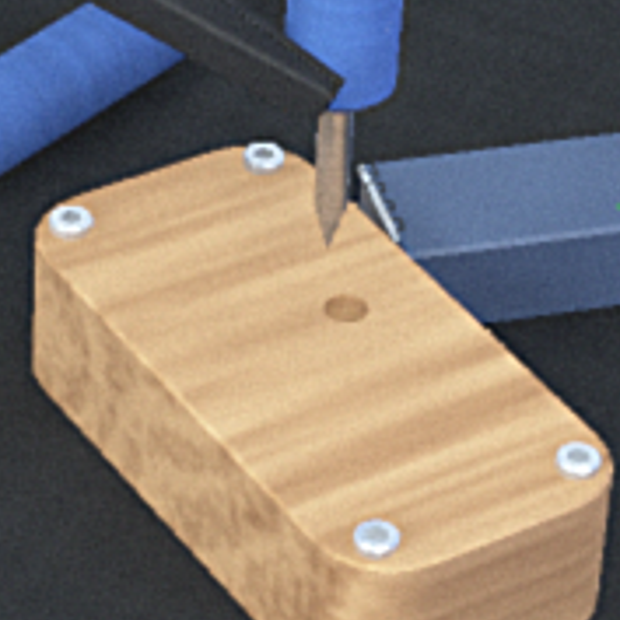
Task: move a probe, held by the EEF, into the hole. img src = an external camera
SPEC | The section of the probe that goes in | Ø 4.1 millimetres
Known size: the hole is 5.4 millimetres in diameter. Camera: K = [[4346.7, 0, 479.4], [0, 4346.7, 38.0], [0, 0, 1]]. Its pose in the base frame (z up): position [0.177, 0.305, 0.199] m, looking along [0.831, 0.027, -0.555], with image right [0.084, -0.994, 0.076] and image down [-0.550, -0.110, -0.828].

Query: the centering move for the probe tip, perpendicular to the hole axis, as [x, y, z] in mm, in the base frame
[-3.5, -3.0, 0.0]
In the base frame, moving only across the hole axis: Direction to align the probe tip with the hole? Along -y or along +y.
-y
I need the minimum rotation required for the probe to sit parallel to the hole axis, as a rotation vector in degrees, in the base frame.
[0, 0, 0]
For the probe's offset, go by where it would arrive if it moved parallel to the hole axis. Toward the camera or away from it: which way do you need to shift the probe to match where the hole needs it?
Toward
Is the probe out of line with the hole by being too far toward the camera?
No
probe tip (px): (327, 244)
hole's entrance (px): (346, 308)
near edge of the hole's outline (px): (345, 322)
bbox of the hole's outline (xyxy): [323, 295, 368, 322]
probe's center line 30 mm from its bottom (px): (342, 32)
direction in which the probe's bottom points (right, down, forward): [-0.08, 0.83, 0.56]
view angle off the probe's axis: 53 degrees
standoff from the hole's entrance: 6.4 mm
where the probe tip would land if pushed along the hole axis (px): (324, 287)
